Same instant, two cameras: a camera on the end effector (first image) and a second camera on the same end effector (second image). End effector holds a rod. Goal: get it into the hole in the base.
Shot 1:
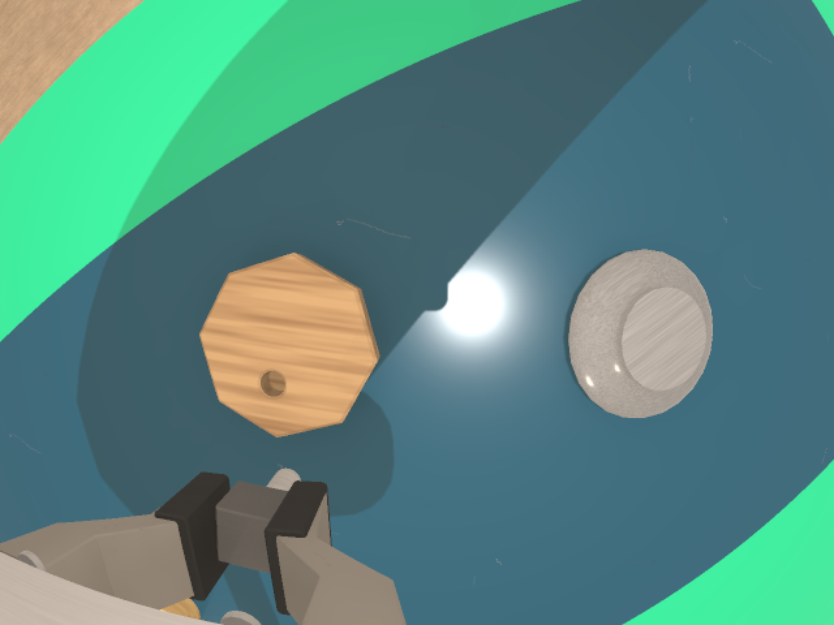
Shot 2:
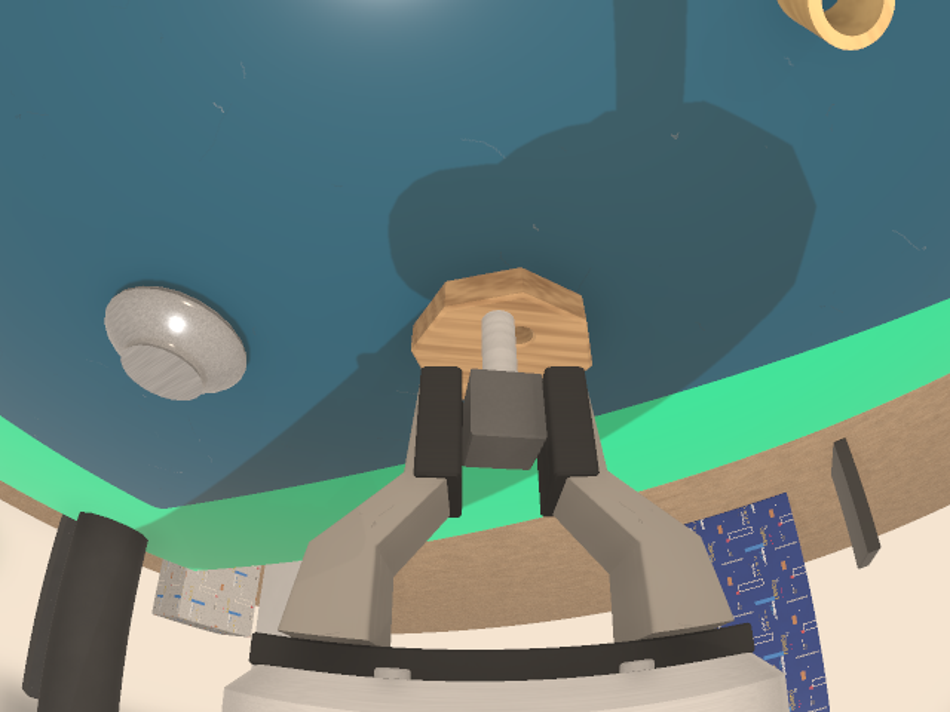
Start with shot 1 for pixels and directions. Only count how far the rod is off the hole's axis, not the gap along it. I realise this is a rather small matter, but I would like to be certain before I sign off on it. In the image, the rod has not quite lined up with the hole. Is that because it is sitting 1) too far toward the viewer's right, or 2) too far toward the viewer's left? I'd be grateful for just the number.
1
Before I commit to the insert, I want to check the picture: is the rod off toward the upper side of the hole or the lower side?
It's off toward the lower side in the picture.
